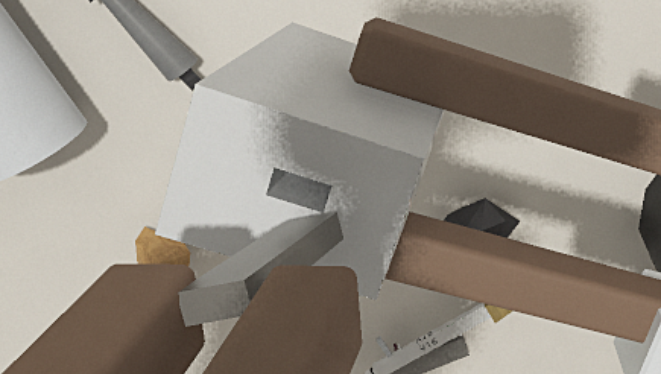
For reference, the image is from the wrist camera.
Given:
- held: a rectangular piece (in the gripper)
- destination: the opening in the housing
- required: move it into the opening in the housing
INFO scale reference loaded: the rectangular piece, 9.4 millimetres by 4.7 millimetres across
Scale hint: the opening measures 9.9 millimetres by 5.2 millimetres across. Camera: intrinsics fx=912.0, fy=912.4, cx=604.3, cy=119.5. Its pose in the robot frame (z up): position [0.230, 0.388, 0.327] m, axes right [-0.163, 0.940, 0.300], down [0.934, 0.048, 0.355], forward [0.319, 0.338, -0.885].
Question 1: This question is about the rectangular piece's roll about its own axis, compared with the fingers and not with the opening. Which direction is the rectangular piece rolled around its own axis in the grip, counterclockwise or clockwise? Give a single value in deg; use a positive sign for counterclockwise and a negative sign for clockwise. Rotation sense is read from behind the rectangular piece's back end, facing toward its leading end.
13

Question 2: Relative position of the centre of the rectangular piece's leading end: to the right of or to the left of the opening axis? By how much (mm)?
2.7 mm right

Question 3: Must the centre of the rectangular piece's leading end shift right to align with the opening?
No

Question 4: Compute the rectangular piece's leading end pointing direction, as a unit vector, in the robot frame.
[0.16, 0.38, -0.91]

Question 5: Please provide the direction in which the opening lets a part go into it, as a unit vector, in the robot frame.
[0.07, 0.25, -0.97]

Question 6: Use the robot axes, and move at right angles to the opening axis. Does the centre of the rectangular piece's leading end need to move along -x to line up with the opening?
Yes

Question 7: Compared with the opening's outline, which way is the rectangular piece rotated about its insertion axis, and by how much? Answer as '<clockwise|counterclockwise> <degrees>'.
counterclockwise 32

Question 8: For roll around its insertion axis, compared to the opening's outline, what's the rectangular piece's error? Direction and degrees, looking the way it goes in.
Counterclockwise 32°

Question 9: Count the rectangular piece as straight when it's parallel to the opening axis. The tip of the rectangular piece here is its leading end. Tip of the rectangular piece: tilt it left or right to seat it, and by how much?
Left by 7°

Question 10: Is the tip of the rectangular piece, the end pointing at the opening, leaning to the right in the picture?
Yes

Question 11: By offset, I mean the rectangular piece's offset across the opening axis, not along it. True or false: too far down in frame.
True

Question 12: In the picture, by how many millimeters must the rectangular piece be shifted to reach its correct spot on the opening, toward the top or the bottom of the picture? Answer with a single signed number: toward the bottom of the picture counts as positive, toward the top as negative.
-6.0 mm

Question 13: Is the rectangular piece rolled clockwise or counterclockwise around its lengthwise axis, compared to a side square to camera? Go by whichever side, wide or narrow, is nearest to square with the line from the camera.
Clockwise

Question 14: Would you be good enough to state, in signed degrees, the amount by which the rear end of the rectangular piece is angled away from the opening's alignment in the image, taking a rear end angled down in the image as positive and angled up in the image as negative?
-7°

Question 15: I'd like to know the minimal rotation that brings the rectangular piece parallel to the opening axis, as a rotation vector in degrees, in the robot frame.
[-8, 5, 1]
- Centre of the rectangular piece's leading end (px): (313, 230)
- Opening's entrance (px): (298, 190)
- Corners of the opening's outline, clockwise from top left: (274, 167), (332, 185), (323, 213), (265, 195)
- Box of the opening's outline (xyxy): [265, 167, 332, 213]
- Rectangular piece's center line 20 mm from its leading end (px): (262, 267)
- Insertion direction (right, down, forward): [-0.07, -0.27, 0.96]
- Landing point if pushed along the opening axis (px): (318, 223)
